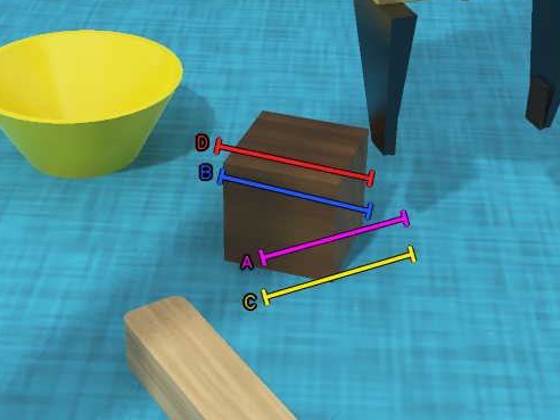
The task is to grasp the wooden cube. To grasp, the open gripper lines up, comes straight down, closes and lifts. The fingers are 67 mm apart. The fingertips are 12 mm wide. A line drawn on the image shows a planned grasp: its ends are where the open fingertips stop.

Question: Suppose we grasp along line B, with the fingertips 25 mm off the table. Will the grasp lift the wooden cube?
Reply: Yes.
